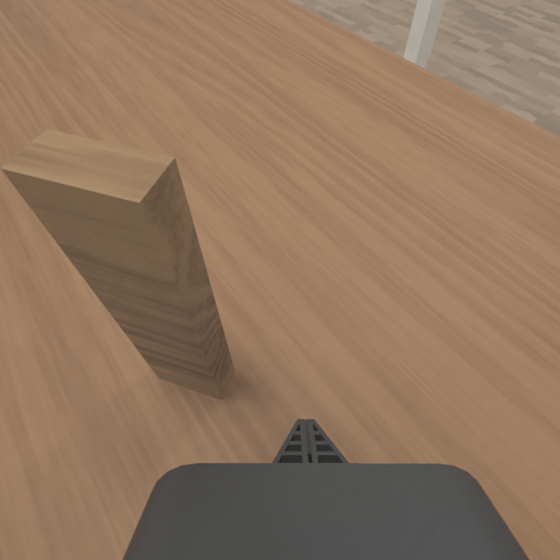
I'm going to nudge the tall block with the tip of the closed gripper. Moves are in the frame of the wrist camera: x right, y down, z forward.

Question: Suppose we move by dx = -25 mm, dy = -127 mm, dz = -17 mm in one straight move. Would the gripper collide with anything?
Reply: Yes.
